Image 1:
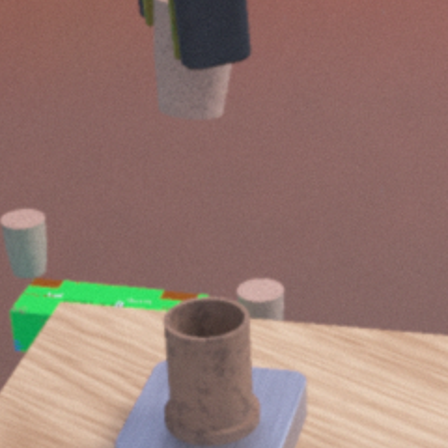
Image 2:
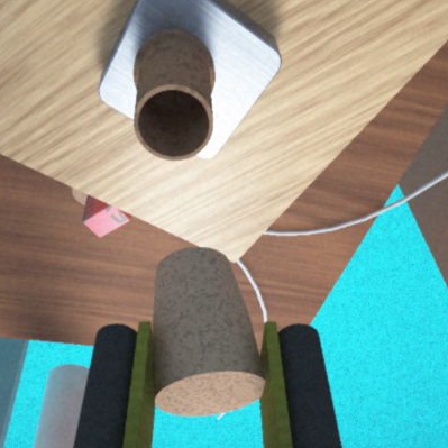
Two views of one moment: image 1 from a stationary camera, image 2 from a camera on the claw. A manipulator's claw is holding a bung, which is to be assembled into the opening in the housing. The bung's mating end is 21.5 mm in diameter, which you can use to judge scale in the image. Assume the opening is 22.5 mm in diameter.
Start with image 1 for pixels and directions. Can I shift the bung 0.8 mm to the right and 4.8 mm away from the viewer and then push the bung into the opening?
Not yet. That move goes the wrong way. Tilt the bung's rear end 6 degrees to the left and 8 degrees toward the viewer, pivoting on its leading end. Move the bung 0.8 mm to the right and 4.8 mm toward the viewer. Then slide it straight in.
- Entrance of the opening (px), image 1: (206, 318)
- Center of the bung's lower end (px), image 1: (190, 110)
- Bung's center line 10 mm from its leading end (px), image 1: (192, 75)
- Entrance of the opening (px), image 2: (173, 125)
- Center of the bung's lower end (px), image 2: (193, 271)
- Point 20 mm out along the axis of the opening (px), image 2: (173, 161)
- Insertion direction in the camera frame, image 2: [-0.04, -0.78, 0.63]
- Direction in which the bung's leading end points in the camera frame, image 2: [-0.13, -0.85, 0.51]
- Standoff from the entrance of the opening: 64.2 mm
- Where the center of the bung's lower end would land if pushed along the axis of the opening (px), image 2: (189, 126)
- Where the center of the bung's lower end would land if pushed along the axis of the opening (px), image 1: (203, 310)
